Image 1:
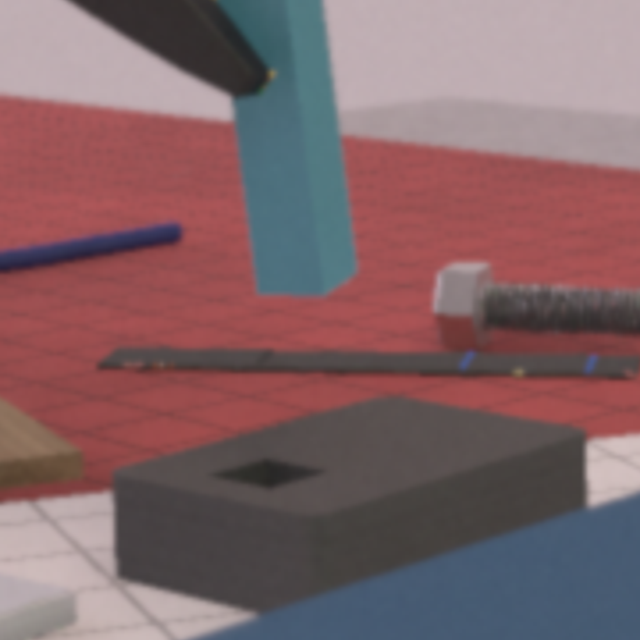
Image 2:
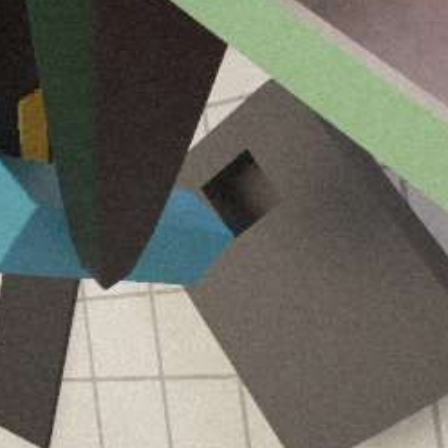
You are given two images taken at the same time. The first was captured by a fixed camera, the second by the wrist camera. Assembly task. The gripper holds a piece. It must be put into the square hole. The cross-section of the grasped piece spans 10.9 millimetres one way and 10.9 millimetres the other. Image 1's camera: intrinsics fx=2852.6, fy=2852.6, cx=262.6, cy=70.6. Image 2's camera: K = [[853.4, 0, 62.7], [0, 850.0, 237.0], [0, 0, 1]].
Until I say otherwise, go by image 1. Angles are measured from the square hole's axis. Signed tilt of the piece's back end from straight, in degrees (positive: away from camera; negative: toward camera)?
-6°
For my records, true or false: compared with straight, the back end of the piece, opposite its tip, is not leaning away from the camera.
True
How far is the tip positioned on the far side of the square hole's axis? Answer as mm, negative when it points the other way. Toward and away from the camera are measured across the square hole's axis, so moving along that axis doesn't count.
6.1
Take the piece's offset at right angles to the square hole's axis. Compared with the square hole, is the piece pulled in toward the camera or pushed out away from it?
Pushed out
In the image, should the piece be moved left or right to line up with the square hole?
Left
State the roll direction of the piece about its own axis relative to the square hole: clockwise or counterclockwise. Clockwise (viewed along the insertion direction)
counterclockwise
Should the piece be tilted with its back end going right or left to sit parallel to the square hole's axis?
right
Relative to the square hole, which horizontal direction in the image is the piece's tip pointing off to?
Right
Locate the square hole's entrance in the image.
[268, 473]
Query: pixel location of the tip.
[308, 284]
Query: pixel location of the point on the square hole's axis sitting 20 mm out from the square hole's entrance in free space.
[264, 335]
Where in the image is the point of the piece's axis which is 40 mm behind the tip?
[272, 14]
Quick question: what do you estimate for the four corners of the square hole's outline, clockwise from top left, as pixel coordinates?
[206, 475], [265, 458], [329, 471], [270, 489]
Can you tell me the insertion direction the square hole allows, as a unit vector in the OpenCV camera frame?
[0.03, 0.99, 0.11]
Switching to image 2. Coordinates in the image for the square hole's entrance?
[240, 193]
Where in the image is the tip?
[194, 239]
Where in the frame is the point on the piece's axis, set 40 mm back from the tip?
[20, 215]
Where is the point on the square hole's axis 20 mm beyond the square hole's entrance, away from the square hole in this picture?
[187, 194]
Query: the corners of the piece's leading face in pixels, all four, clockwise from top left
[193, 193], [235, 235], [195, 285], [156, 243]
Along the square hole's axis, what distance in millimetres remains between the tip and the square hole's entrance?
26.1 mm
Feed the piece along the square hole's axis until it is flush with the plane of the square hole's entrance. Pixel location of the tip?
[263, 233]
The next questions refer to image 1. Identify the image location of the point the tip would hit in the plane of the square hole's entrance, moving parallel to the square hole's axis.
[312, 462]
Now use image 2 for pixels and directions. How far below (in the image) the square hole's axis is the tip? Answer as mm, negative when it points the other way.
7.6
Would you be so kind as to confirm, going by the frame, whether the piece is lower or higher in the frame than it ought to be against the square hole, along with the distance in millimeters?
Lower, 7.6 mm
